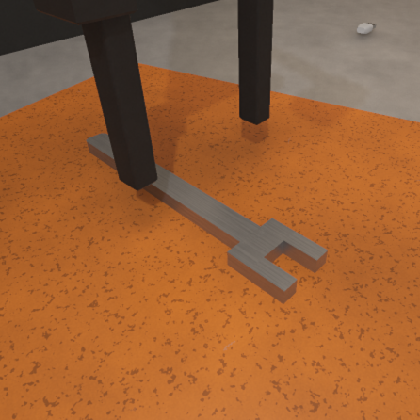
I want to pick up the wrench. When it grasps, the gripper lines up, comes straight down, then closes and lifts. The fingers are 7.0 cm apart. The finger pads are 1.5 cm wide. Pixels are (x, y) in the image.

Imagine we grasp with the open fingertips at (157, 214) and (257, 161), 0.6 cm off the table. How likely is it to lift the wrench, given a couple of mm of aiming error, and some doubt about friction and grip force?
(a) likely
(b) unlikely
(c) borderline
c
